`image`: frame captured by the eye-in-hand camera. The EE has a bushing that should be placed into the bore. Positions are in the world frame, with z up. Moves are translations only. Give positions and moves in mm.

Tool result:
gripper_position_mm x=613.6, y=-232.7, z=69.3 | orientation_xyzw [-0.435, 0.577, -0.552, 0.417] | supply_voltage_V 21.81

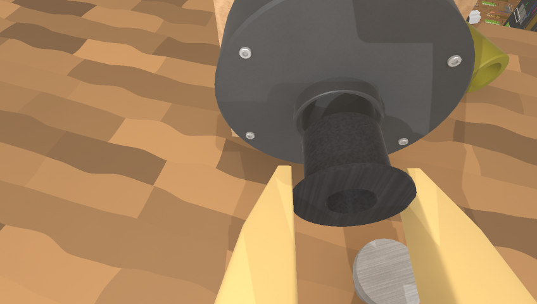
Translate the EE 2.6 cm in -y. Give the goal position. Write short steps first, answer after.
Now at x=613.6, y=-232.7, z=69.3
Move by x=0.0, y=-26.0, z=0.0
x: 613.6 + 0.0 = 613.6
y: -232.7 - 26.0 = -258.7
z: 69.3 + 0.0 = 69.3
Answer: x=613.6, y=-258.7, z=69.3
